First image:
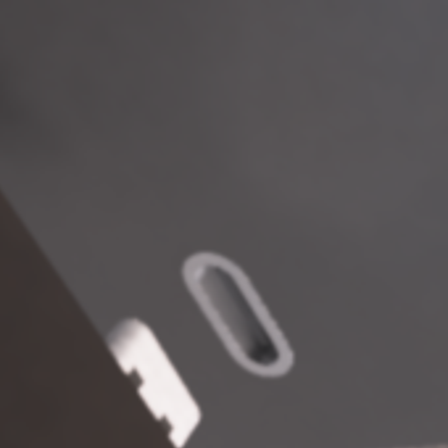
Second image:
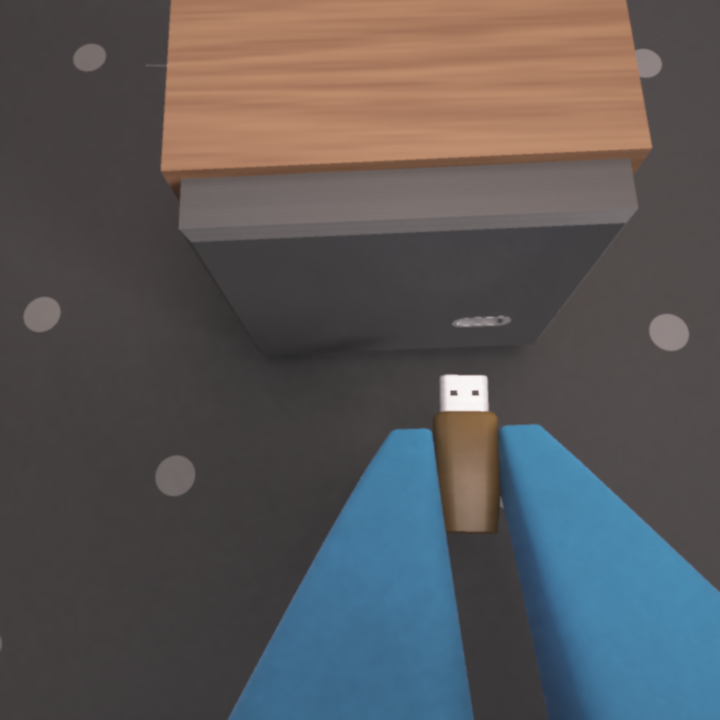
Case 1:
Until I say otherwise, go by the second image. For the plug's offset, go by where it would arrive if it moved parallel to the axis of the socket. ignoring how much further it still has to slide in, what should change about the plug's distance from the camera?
make it farther

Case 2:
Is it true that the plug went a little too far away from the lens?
No

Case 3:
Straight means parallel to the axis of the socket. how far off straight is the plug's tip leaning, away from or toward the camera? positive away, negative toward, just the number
+3°

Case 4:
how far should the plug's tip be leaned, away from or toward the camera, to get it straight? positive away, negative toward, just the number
-3°

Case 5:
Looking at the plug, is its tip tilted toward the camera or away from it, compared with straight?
away

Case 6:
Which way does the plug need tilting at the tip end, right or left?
Left

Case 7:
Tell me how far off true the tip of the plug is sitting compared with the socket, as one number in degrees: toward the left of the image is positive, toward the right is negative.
-2°

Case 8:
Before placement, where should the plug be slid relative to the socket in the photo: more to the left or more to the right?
It should be slid more to the right.

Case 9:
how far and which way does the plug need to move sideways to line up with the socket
4.0 mm right

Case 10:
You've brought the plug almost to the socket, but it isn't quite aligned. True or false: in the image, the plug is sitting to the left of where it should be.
True
